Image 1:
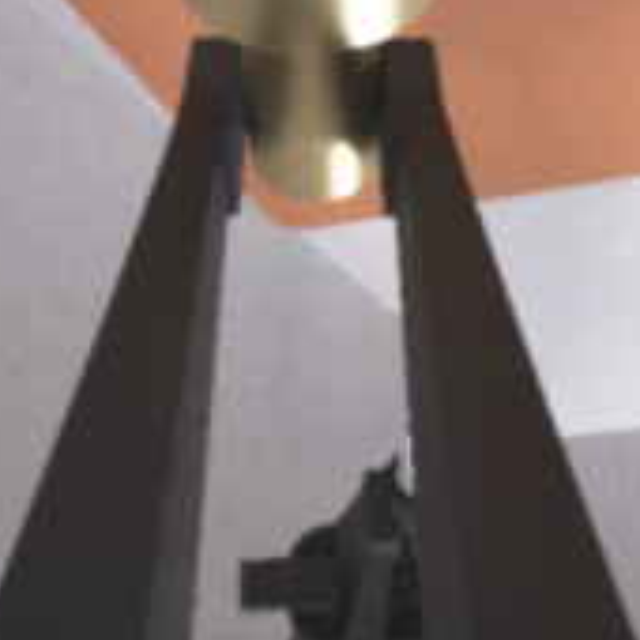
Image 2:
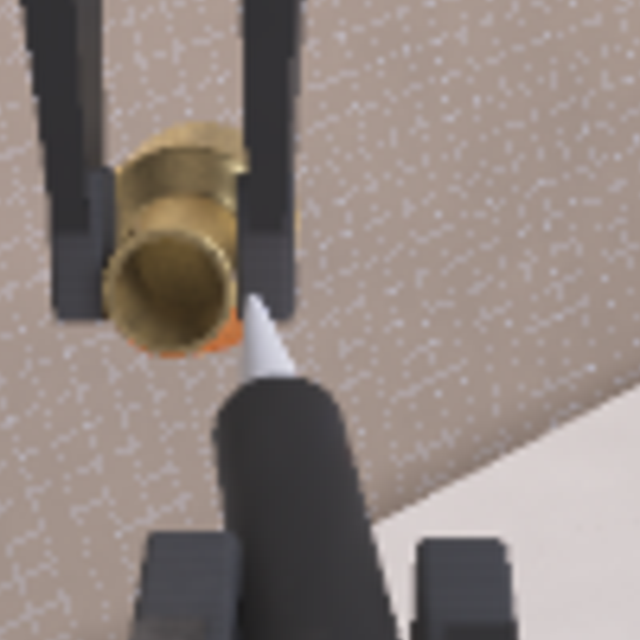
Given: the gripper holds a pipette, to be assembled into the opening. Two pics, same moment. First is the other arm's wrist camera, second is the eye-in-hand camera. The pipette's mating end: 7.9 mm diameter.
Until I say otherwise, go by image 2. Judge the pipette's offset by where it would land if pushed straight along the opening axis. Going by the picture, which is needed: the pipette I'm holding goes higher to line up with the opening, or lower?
lower
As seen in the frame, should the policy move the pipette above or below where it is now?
Below
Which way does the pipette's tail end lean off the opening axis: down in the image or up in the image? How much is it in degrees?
down, 14 deg
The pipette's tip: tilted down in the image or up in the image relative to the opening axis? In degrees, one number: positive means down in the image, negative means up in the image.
-14
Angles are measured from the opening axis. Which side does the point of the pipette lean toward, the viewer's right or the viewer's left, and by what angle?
The viewer's left, 7°
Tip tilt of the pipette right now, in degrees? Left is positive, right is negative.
+7°
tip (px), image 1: (406, 430)
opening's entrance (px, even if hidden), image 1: (313, 155)
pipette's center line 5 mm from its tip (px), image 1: (408, 439)
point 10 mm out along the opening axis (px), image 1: (315, 203)
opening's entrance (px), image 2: (169, 293)
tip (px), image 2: (252, 302)
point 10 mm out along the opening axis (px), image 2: (162, 308)
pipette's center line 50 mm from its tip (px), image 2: (303, 558)
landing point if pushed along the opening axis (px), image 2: (274, 217)
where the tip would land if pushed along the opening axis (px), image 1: (421, 208)
